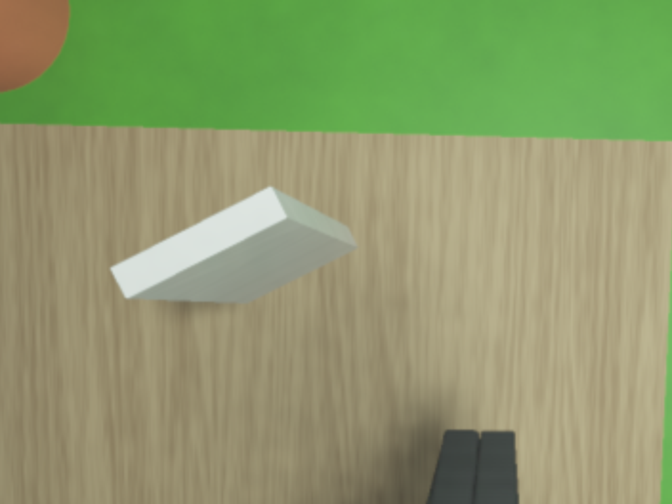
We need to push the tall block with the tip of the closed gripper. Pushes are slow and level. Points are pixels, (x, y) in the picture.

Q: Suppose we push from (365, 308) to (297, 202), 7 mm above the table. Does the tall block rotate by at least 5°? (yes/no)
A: yes

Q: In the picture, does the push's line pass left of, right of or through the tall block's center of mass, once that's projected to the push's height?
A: Right of it

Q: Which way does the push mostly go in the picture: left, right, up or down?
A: up
